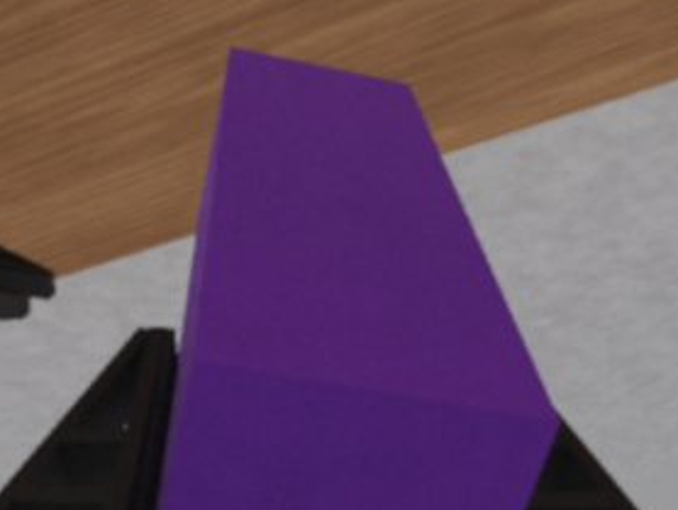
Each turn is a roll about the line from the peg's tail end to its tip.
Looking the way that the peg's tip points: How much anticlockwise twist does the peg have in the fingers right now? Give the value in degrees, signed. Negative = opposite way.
-12.3

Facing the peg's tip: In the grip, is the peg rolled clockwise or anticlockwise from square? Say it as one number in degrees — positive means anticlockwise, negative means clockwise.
+12.3
